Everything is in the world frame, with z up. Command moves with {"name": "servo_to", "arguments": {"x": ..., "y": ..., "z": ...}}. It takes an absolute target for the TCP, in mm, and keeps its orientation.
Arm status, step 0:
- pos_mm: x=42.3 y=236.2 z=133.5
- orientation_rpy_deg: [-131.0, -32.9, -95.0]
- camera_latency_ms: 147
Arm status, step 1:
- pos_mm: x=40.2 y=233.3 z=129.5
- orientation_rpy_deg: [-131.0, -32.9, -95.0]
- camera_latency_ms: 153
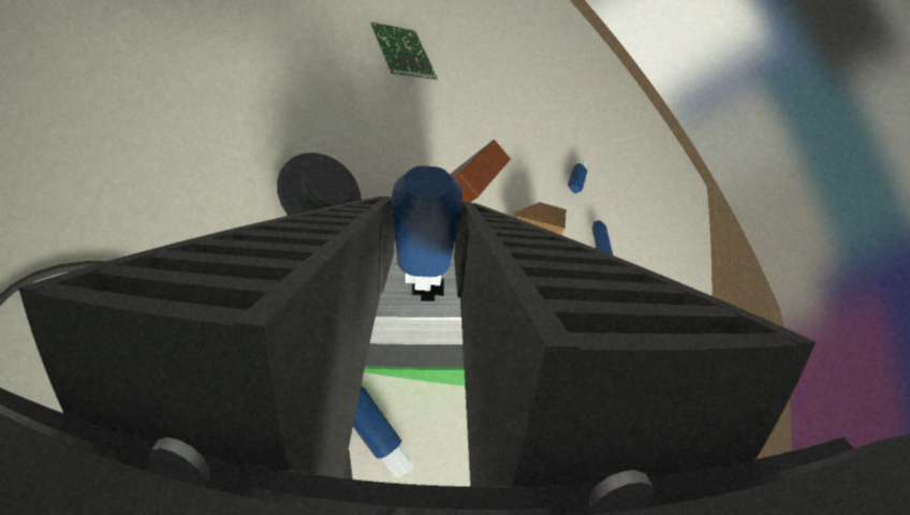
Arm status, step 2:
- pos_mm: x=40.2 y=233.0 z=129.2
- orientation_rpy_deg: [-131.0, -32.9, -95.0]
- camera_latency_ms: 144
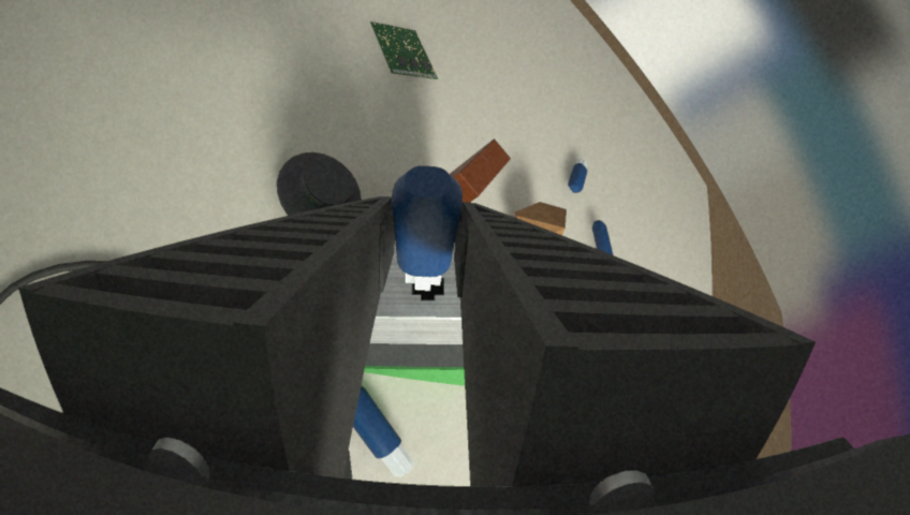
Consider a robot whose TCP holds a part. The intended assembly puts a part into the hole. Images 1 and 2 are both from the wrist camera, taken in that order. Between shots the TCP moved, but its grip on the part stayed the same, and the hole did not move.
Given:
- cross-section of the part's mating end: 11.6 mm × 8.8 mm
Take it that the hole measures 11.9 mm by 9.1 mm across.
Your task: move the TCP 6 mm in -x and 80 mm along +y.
{"name": "servo_to", "arguments": {"x": 34.2, "y": 313.0, "z": 129.2}}
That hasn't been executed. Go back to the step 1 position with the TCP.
{"name": "servo_to", "arguments": {"x": 40.2, "y": 233.3, "z": 129.5}}
